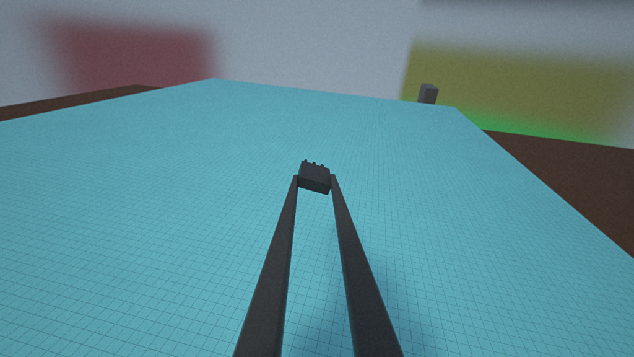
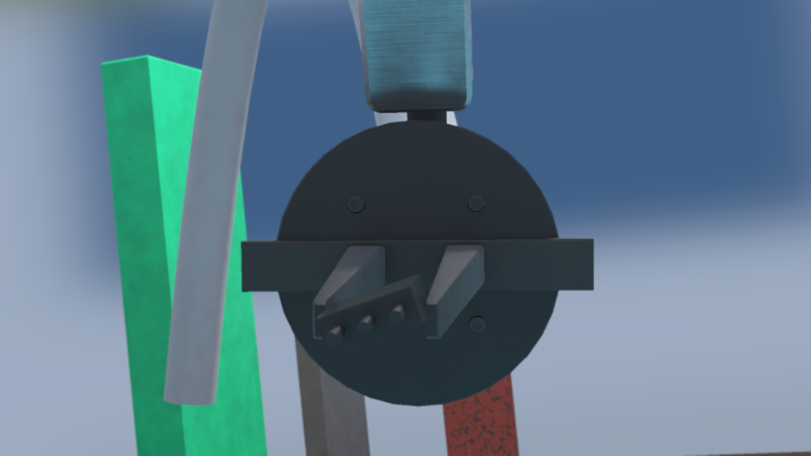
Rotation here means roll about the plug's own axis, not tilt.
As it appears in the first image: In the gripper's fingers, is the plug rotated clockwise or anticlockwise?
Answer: Clockwise

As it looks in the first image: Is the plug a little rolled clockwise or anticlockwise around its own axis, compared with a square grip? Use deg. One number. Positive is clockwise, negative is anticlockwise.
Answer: 19

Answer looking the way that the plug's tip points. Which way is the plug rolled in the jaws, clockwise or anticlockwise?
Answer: Clockwise

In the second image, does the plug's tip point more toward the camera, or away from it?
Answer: Toward
